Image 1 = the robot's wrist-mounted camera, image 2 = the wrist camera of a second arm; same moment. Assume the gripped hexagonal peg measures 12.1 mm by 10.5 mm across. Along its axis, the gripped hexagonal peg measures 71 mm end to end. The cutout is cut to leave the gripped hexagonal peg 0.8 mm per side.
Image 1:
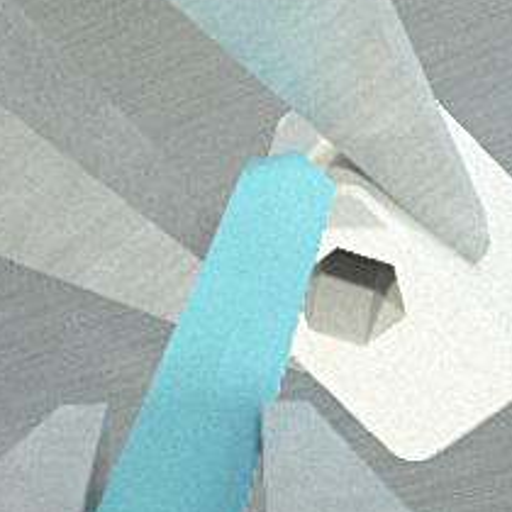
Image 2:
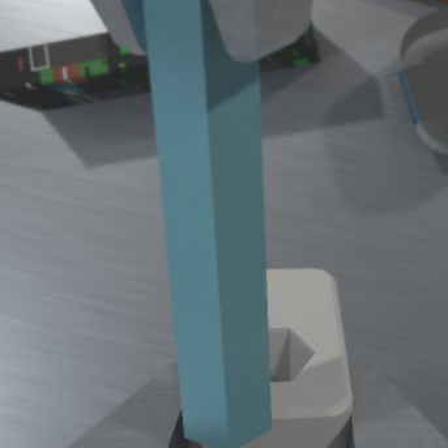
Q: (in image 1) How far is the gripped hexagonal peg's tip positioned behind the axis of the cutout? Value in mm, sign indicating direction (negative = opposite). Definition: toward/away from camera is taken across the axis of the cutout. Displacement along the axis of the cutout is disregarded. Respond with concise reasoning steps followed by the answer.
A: Image 1: tip at (285, 196), cutout at (350, 297)
Image 2: tip at (227, 415), cutout at (266, 353)
Let g be the gap along the axis, d the offset away from image 1's camera, and s the offset to the right in image 1
s ≈ -10.1 mm
In image 1 it looks -9.8 mm out along the axis: 0.53 g + 0.85 d + 0.04 s = -9.8
In image 2 it looks -7.2 mm out along the axis: 0.79 g + 0.35 d + 0.51 s = -7.2
Solving: g = 3.2 mm, d = -13.0 mm
Answer: -13.0
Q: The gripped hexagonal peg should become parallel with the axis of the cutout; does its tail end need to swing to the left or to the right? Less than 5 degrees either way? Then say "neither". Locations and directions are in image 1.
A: neither
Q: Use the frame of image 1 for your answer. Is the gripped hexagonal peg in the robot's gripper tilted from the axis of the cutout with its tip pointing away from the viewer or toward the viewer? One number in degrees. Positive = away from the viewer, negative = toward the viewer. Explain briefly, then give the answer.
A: Tip at (285, 196)
50 mm back along its center line: (196, 450)
If it were straight, that would be at (204, 471)
The difference has a component of 17.7 px toward the viewer
At about 9.75 px/mm, that's 17.7 / 9.75 = 1.8 mm
Its tail end leans asin(1.8 / 50) = 2° that way, so its tip points away from the viewer
Answer: 2
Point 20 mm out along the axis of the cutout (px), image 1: (332, 396)
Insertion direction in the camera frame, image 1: [0.15, -0.34, 0.93]
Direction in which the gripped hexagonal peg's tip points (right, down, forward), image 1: [0.16, -0.30, 0.94]
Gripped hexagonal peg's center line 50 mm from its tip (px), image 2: (202, 27)
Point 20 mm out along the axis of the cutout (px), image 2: (264, 231)
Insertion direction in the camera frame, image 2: [-0.01, 0.92, 0.38]
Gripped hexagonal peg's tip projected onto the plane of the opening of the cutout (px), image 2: (228, 433)
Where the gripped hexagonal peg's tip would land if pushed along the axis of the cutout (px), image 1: (289, 184)
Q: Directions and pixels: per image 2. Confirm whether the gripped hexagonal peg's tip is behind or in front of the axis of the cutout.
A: In front
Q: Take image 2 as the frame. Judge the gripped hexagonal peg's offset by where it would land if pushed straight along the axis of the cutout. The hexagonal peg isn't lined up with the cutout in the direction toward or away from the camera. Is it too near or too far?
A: Too near
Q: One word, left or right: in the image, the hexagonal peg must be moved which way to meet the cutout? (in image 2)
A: right
